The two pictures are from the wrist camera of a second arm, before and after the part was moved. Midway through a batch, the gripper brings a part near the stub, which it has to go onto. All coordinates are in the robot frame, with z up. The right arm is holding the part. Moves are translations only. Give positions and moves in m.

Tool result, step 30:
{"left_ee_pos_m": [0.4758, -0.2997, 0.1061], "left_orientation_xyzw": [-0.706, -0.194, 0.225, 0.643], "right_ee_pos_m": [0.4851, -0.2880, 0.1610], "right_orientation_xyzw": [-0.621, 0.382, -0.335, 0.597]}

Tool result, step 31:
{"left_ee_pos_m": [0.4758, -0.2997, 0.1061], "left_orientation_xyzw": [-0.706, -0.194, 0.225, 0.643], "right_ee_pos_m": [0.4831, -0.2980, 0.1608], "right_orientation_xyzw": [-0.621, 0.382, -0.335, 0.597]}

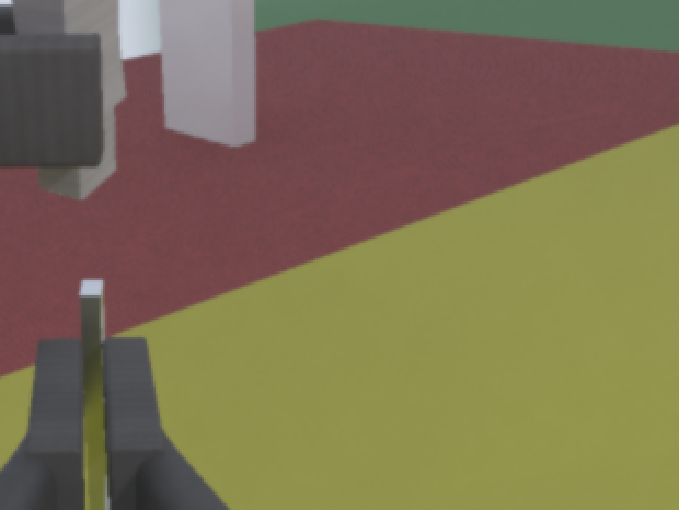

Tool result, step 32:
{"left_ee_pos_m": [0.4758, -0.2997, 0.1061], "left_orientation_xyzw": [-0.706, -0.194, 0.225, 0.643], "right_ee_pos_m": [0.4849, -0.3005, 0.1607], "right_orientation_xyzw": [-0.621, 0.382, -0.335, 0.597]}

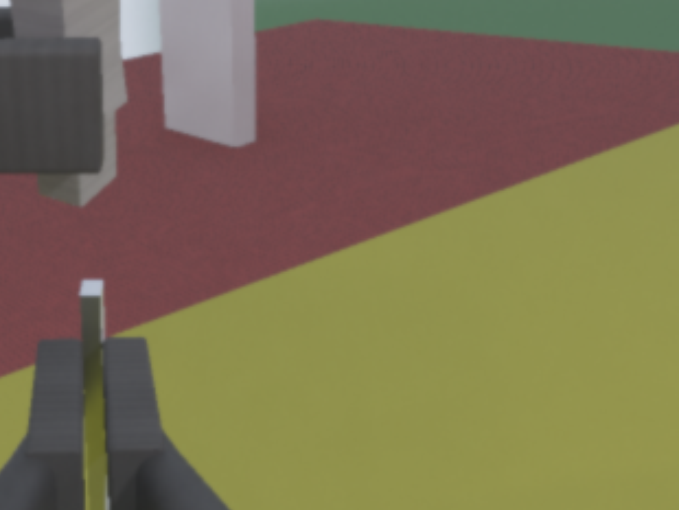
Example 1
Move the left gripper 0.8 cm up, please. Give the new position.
[0.4758, -0.2997, 0.1141]
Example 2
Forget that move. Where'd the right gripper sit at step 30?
[0.4851, -0.2880, 0.1610]
